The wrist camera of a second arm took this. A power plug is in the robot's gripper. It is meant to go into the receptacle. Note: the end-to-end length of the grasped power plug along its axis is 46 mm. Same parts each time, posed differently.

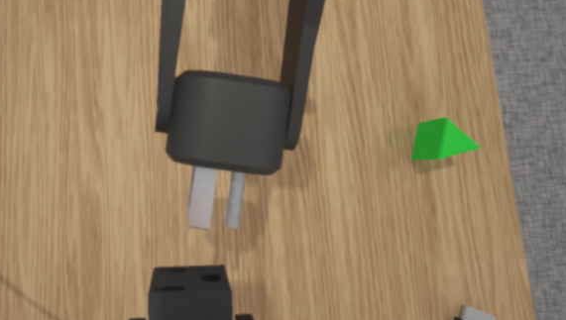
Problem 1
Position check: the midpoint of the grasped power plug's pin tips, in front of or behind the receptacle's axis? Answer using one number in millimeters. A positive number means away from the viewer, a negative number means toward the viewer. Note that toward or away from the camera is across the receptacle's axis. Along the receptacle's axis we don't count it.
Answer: 12.1
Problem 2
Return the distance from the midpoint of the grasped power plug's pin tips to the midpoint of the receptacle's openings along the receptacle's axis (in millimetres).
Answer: 11.2

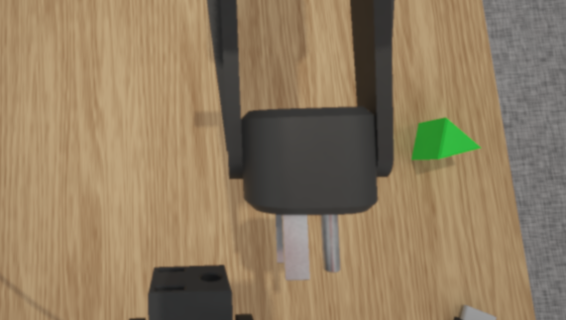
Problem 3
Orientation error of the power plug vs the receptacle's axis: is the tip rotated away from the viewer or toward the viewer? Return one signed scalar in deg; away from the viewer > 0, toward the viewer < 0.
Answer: 0
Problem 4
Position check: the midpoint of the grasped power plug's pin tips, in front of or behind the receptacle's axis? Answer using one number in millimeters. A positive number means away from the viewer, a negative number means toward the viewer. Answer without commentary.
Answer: 6.7
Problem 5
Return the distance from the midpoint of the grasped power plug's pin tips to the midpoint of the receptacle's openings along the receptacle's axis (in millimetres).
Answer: 0.1

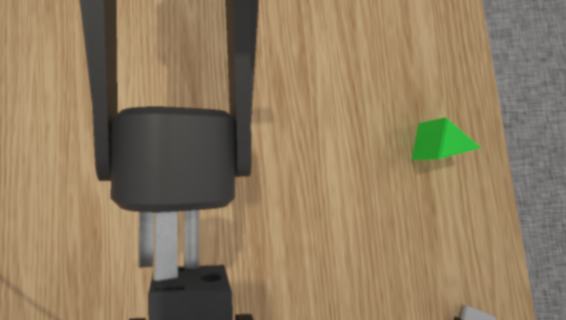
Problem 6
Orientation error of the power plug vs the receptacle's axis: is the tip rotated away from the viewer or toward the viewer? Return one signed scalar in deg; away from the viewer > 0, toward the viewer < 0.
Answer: -4
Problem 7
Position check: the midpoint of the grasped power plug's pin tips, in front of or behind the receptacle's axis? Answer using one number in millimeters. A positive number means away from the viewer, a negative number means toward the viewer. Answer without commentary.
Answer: 3.5
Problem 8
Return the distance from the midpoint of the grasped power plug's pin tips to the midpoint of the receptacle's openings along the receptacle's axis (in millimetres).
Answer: 0.8

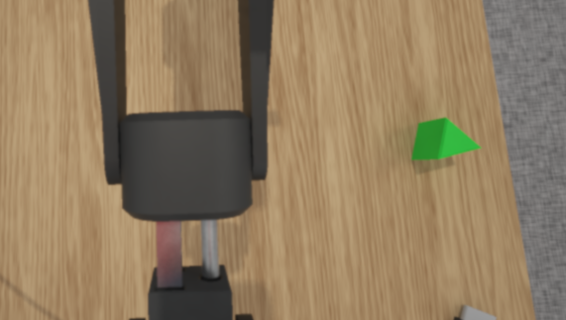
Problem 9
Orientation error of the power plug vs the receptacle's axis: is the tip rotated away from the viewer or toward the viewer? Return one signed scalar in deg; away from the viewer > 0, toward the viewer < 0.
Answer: 0
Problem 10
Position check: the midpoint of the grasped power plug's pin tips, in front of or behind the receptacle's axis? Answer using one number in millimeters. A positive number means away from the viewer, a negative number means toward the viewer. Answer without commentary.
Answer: 0.0
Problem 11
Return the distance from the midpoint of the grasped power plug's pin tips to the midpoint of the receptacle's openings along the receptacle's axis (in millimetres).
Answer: 0.1
